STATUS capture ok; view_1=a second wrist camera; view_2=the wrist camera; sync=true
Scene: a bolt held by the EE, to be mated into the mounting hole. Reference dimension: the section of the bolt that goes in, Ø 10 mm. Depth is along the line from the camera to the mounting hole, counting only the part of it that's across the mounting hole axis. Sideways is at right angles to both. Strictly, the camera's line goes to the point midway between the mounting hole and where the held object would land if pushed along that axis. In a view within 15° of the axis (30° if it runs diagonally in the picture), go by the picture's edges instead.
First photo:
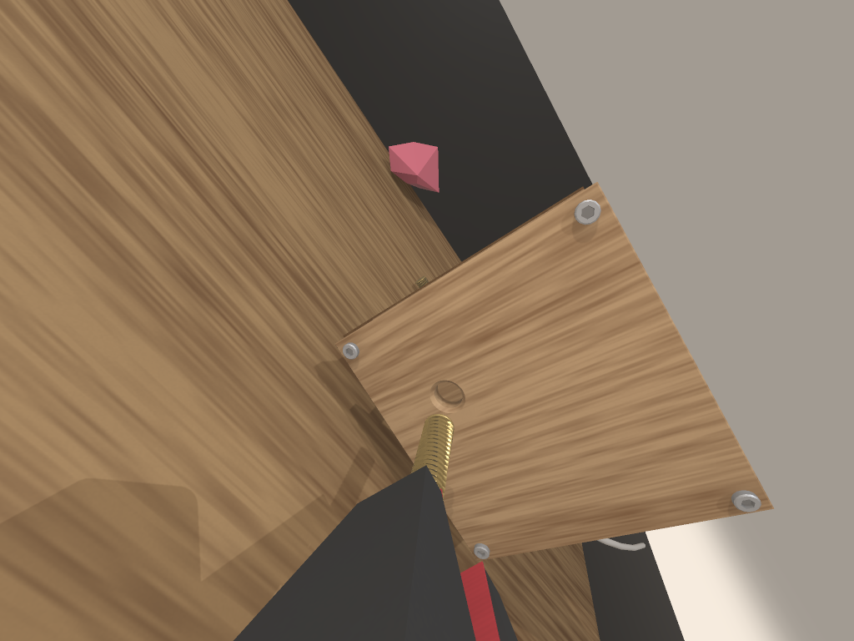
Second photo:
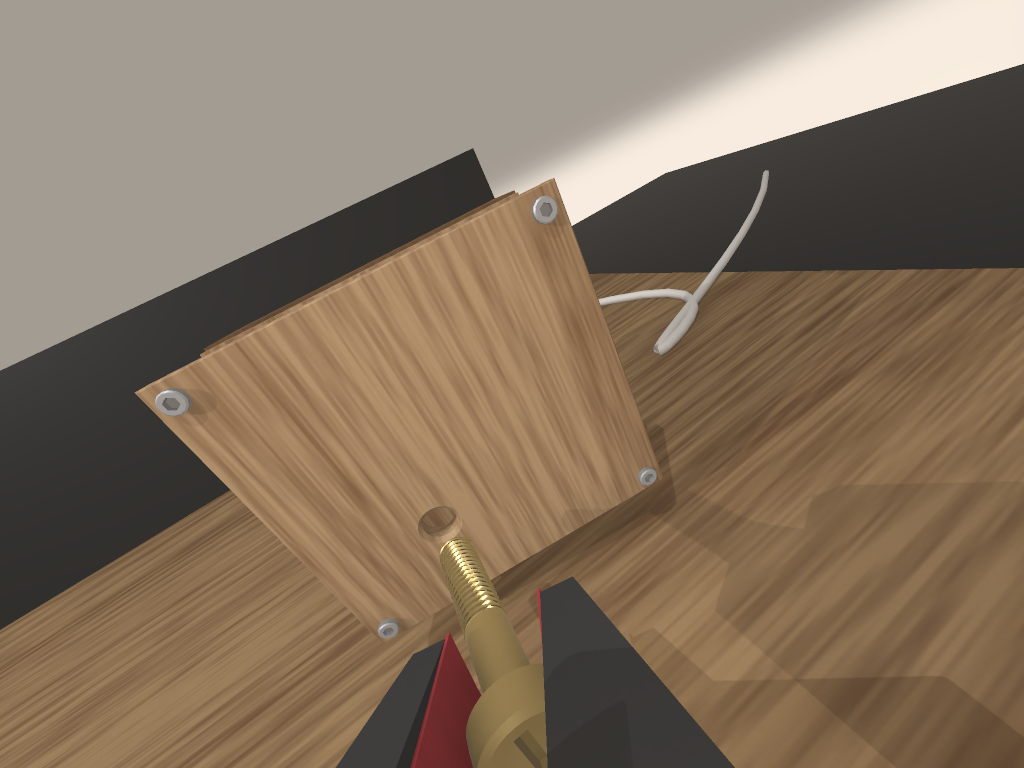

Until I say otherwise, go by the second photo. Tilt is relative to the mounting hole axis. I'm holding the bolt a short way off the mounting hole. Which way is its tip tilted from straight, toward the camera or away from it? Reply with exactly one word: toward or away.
away
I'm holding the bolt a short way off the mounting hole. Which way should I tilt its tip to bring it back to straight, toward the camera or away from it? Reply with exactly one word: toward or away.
toward
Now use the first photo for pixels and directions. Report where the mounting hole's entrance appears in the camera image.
[447, 396]
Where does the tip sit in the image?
[439, 425]
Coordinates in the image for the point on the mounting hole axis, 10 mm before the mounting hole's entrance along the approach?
[439, 411]
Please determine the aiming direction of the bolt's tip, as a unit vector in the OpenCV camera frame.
[0.18, -0.38, 0.91]
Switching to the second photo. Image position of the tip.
[456, 552]
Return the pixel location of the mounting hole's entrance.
[440, 525]
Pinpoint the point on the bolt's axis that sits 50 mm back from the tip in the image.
[528, 733]
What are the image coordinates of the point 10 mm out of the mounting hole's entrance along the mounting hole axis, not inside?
[443, 548]
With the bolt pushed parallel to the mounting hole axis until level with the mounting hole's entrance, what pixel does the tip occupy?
[450, 522]
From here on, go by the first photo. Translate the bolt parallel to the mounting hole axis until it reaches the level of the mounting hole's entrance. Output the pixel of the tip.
[449, 404]
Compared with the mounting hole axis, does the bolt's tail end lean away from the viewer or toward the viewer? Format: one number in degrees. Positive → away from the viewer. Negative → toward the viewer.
1.8
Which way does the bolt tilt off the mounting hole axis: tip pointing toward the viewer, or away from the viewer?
toward
